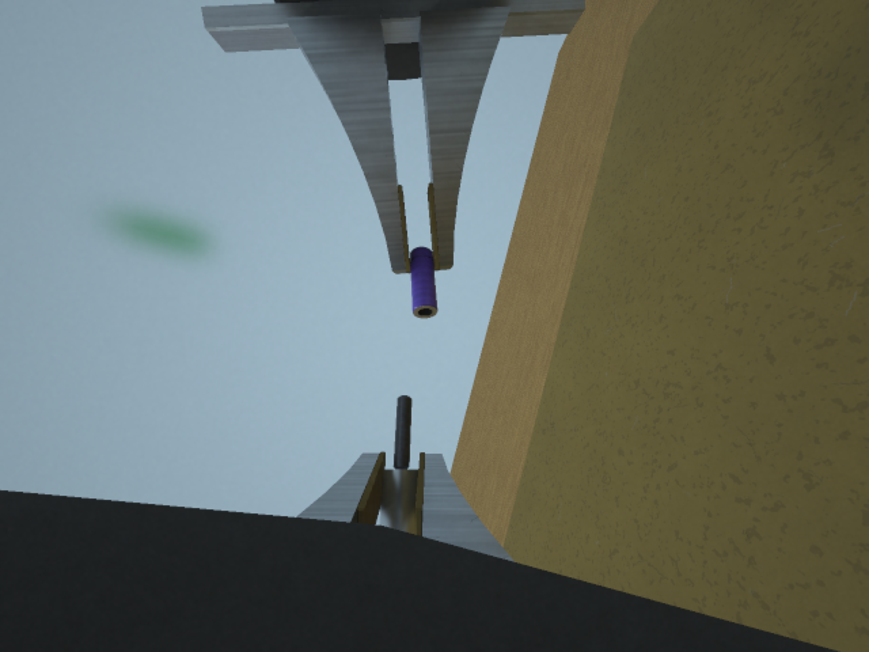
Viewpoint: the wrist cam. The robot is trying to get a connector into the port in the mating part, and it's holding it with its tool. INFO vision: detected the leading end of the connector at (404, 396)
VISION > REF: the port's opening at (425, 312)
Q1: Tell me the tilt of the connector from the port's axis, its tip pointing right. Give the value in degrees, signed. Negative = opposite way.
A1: 4.3

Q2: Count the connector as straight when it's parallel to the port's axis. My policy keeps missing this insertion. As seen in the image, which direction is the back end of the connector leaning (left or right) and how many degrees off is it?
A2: Left, 4.3 degrees

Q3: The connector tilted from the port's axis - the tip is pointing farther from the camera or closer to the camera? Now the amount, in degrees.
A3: 3.2 degrees closer
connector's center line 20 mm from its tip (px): (400, 478)
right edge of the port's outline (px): (432, 311)
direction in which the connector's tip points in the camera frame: [0.01, -0.90, 0.43]
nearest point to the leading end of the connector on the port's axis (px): (430, 393)
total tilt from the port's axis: 5.4 degrees
